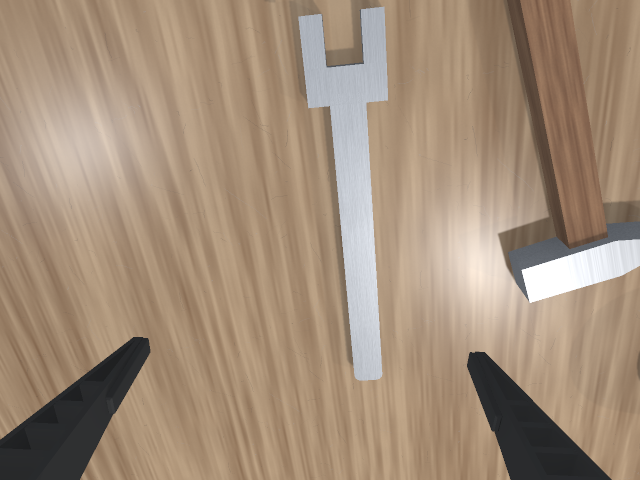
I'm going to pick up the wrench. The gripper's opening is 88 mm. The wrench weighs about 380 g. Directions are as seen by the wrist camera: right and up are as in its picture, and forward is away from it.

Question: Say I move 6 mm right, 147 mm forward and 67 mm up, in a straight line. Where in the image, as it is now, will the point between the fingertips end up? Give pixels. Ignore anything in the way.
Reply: (323, 178)

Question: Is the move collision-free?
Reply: No.
